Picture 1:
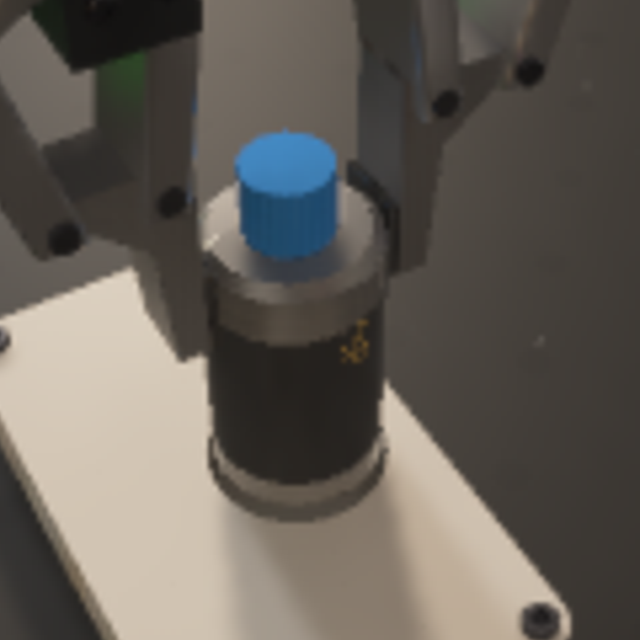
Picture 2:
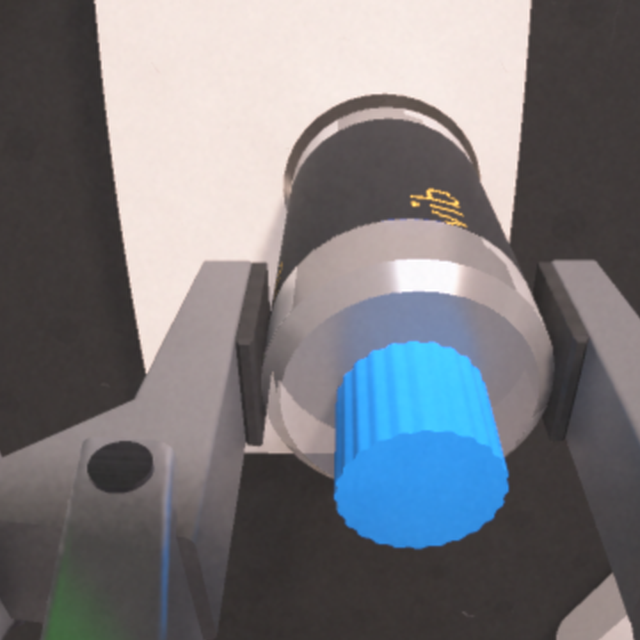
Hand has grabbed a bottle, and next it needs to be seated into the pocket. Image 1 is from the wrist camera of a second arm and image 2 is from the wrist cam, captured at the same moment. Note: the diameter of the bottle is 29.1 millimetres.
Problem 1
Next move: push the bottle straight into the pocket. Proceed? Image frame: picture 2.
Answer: Yes. It's lined up and straight, so push it straight in.
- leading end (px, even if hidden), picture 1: (297, 446)
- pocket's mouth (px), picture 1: (297, 449)
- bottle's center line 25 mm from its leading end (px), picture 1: (293, 348)
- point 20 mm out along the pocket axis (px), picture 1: (294, 373)
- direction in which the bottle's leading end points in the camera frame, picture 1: [0.02, 0.69, 0.72]
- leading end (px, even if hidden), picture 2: (383, 192)
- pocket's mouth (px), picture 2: (382, 190)
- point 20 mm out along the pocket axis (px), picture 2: (390, 247)
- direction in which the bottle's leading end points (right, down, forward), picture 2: [0.00, -0.47, 0.88]
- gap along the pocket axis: 1 mm
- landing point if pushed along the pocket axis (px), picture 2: (383, 190)
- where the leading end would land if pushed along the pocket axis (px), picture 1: (298, 449)
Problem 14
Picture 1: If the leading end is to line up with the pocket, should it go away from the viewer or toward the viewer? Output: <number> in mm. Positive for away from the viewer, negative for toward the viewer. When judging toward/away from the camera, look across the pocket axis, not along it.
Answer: 0
